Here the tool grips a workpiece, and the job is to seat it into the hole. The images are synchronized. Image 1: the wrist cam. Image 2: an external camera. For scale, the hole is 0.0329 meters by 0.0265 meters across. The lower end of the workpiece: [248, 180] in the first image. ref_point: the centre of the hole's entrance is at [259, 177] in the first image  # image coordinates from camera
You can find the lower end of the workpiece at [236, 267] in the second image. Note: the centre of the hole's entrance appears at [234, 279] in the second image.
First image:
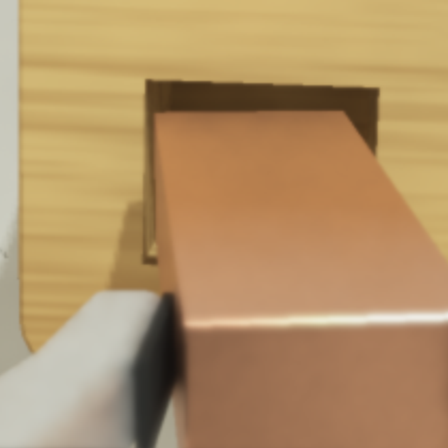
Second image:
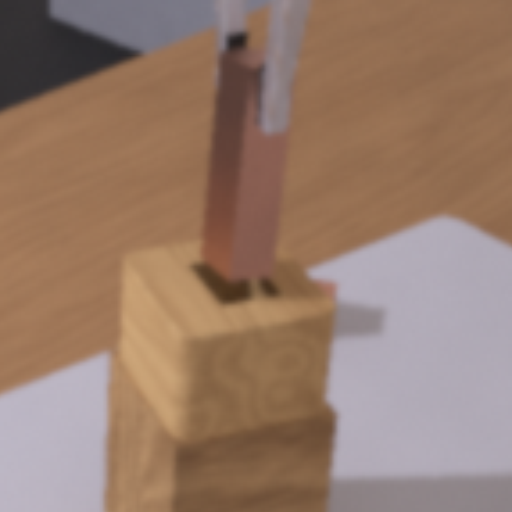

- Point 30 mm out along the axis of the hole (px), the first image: [250, 212]
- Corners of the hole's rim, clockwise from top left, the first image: [144, 79], [379, 87], [371, 272], [142, 264]
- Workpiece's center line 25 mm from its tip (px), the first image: [266, 230]
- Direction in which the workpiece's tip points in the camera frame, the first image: [-0.12, -0.30, 0.95]
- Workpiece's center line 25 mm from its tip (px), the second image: [242, 208]
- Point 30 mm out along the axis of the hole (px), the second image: [239, 213]
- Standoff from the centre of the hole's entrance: 6.4 mm
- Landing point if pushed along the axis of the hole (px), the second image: [235, 281]
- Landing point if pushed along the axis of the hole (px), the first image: [250, 173]

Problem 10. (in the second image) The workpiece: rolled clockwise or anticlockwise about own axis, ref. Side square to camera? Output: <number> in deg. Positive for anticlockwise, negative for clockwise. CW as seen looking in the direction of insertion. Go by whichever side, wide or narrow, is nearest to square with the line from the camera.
+29

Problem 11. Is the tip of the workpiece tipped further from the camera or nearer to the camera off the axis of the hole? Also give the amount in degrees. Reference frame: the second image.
9° nearer

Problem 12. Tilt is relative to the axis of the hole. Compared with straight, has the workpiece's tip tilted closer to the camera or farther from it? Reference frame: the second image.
Closer to the camera.

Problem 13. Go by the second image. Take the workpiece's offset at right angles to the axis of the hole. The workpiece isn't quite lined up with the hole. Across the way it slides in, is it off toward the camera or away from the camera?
toward

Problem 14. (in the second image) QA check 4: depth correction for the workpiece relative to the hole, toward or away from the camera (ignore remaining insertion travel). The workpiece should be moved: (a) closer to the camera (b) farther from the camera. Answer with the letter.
b

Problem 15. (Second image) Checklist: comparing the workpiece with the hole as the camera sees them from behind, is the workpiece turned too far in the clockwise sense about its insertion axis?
No

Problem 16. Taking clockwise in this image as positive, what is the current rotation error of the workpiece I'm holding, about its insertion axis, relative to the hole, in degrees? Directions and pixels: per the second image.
-2°

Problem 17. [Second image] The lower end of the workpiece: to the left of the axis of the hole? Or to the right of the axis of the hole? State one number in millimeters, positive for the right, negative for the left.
+0.1
